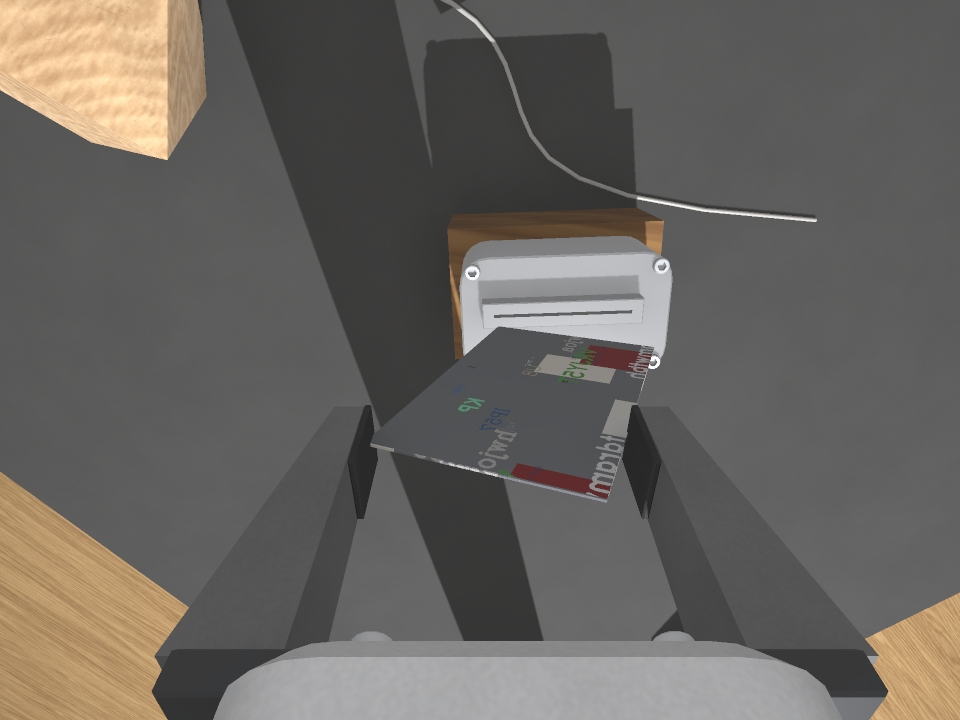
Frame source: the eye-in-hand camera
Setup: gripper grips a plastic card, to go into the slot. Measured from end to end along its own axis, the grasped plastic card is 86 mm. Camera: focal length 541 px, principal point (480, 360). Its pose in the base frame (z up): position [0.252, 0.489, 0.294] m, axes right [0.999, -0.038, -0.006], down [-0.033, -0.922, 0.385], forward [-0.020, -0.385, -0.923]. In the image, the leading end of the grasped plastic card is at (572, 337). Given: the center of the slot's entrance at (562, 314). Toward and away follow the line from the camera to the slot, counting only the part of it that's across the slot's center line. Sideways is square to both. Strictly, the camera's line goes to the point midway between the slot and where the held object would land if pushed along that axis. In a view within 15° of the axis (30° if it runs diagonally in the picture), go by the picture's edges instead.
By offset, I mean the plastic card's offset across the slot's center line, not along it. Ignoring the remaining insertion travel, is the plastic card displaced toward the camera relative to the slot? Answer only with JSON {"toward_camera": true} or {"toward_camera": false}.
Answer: {"toward_camera": true}
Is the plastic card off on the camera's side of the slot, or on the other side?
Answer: the camera's side
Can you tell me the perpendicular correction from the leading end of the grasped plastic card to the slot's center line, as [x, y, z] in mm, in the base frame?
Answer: [0.7, -1.2, 0.0]
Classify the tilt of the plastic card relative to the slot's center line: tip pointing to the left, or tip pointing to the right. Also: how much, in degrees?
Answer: right, 20 degrees
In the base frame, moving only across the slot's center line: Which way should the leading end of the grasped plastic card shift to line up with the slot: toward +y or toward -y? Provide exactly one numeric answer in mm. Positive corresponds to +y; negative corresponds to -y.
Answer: -1.2
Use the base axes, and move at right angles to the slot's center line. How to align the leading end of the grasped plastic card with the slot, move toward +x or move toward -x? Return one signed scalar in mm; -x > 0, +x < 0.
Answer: -0.7
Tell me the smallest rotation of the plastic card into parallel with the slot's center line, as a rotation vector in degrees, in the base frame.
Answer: [1, 22, 0]
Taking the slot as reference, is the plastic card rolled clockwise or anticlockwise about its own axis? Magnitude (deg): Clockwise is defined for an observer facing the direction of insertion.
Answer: clockwise, 2 degrees
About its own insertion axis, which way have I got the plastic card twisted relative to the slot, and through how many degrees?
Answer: Clockwise, through 2 degrees.
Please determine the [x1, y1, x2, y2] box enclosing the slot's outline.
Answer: [496, 310, 629, 317]
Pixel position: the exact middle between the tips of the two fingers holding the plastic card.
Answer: (500, 432)
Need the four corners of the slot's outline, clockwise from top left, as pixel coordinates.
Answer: (496, 314), (629, 310), (629, 313), (496, 317)
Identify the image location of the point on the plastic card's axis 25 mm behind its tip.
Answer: (553, 363)
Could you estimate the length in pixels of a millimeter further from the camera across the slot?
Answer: 2.4
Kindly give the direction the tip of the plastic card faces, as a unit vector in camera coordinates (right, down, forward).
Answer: [0.38, -0.36, 0.85]
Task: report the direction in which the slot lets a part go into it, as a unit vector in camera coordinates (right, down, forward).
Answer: [0.01, -0.39, 0.92]
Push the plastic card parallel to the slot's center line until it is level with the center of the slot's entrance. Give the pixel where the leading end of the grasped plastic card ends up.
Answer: (561, 311)
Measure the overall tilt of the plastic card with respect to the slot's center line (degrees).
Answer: 22 degrees
